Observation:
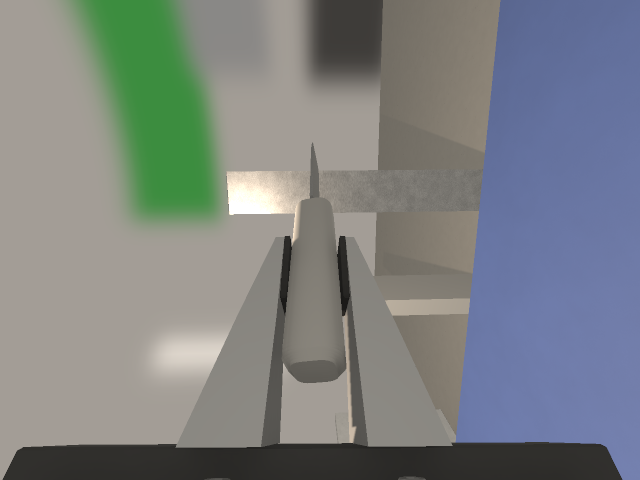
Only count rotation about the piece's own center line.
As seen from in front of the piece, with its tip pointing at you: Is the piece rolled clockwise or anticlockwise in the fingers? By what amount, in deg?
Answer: 11.2° clockwise
